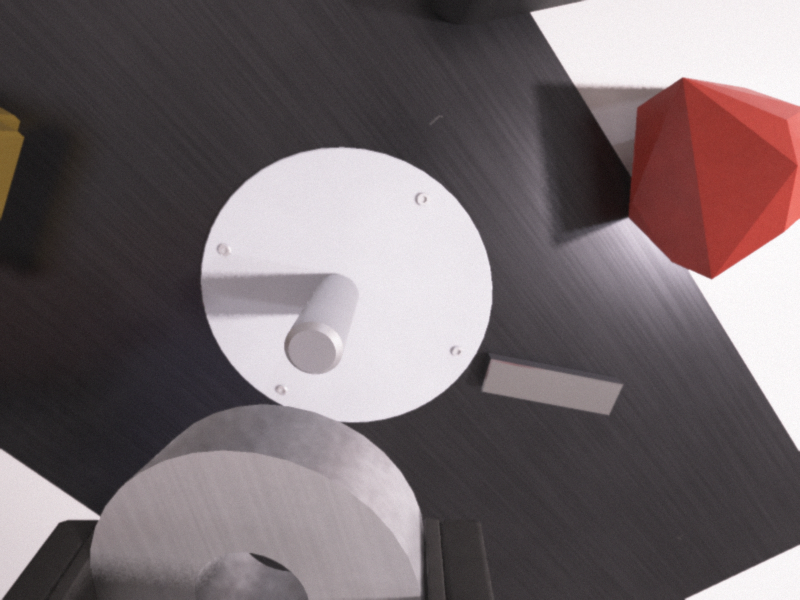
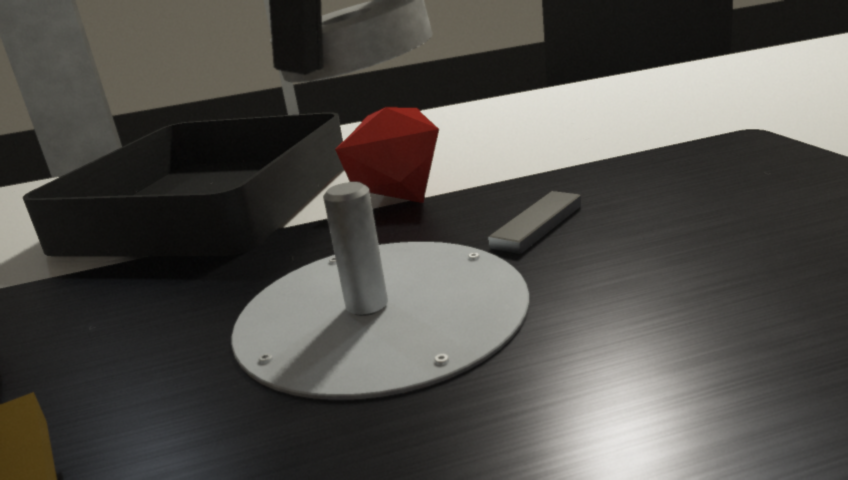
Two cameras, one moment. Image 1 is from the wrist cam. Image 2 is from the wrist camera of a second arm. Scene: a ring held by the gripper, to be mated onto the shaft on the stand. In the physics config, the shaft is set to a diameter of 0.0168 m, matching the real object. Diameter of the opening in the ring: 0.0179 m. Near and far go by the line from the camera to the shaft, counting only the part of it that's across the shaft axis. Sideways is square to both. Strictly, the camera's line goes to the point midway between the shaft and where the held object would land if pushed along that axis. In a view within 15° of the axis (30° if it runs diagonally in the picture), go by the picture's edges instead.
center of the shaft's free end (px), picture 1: [312, 351]
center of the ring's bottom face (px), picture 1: [283, 531]
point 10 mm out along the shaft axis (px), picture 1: [304, 369]
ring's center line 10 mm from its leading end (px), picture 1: [260, 582]
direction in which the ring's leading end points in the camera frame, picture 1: [0.09, -0.24, 0.97]
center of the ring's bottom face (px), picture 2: [358, 55]
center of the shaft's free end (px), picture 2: [345, 188]
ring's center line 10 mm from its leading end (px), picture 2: [348, 25]
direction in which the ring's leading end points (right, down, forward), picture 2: [0.26, 0.87, 0.42]
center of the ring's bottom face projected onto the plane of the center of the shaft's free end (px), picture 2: [379, 186]
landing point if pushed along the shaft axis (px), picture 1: [327, 390]
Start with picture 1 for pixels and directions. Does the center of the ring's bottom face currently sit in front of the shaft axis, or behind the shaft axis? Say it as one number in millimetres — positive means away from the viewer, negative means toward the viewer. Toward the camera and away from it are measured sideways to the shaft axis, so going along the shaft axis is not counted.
10
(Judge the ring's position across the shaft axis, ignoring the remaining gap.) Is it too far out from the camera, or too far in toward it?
Too far out from the camera, 10 mm.
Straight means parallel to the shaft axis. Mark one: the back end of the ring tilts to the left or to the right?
left
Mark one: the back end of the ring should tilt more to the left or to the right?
right
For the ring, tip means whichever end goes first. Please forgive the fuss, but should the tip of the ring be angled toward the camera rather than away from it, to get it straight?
Yes
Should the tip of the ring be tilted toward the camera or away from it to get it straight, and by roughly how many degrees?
Toward the camera, 4.0°
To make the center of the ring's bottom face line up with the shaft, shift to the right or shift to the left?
left
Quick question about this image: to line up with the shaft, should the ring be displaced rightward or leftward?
It should be displaced leftward.
